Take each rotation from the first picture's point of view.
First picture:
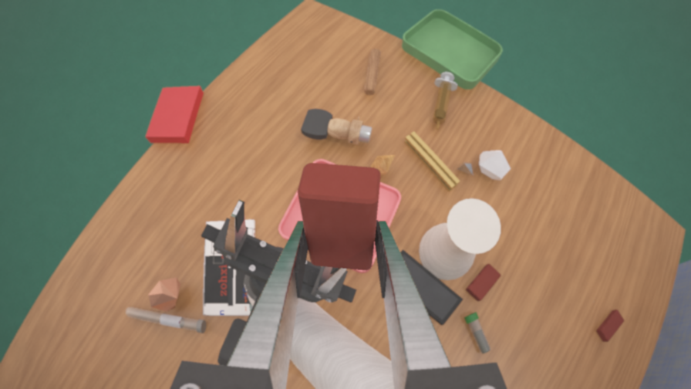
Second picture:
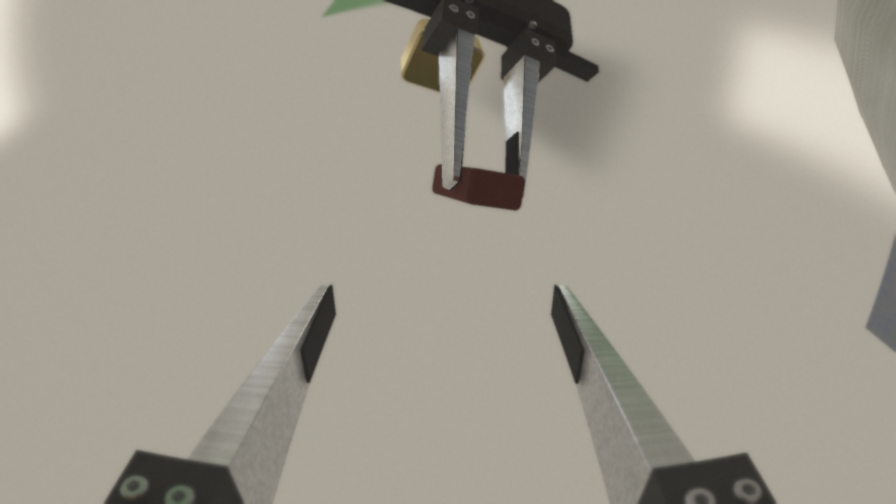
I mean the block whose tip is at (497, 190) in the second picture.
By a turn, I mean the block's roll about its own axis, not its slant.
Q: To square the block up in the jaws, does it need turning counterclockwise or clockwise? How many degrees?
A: counterclockwise, 7 deg

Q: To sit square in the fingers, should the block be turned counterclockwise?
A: yes
